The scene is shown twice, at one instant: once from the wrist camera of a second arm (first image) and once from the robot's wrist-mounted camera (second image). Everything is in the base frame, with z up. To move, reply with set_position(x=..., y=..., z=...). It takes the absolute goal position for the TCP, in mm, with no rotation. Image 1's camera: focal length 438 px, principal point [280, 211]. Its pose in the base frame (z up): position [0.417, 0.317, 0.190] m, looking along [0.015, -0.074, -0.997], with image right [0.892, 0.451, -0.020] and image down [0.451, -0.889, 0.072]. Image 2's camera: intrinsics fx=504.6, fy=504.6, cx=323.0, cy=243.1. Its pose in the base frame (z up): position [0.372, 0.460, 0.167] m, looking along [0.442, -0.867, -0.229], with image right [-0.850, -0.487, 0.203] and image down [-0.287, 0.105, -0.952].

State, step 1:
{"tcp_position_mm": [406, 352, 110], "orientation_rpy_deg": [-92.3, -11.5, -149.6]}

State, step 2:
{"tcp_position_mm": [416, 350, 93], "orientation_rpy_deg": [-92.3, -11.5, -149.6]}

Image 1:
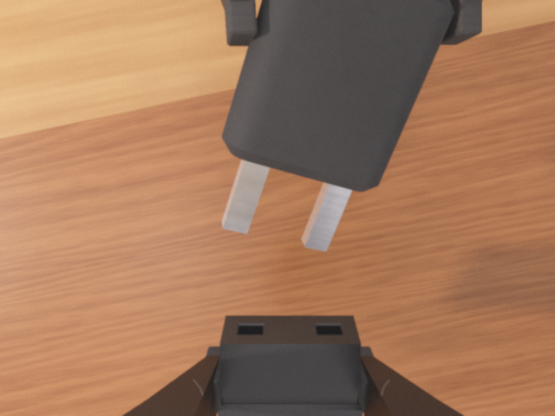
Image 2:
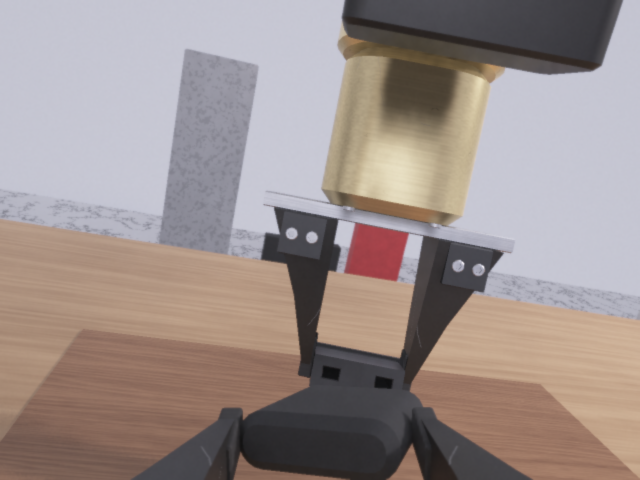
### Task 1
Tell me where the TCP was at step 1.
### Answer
[406, 352, 110]
